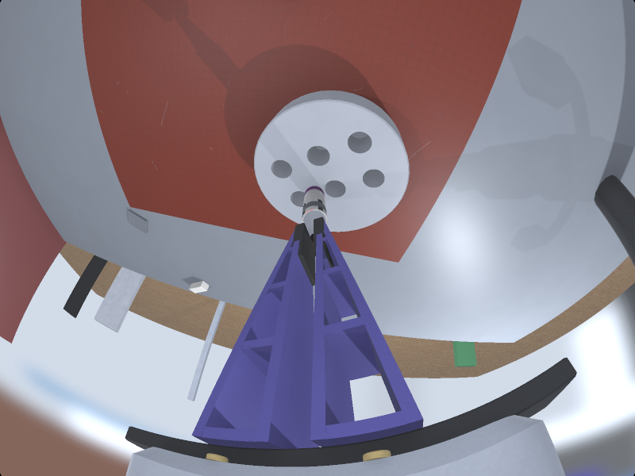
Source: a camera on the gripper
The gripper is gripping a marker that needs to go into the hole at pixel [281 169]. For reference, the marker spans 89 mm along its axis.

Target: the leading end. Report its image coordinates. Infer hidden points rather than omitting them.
[314, 195]
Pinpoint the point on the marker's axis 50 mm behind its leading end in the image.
[314, 217]
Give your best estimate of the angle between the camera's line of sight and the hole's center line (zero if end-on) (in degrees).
35 deg
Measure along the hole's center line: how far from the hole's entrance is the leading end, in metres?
0.0031 m
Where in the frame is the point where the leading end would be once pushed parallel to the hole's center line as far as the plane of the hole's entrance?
[314, 193]
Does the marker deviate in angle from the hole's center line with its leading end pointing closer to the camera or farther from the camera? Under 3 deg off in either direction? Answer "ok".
Farther
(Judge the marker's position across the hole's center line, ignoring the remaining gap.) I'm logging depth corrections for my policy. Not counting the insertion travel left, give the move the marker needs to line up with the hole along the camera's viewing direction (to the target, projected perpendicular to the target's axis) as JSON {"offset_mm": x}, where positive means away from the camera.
{"offset_mm": -13.2}
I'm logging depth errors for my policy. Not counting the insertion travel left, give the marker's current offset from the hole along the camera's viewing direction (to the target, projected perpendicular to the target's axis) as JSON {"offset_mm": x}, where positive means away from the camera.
{"offset_mm": 13.2}
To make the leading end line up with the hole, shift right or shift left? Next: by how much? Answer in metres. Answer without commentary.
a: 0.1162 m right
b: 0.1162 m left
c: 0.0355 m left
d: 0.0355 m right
c
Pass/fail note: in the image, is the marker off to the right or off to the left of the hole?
Off to the right
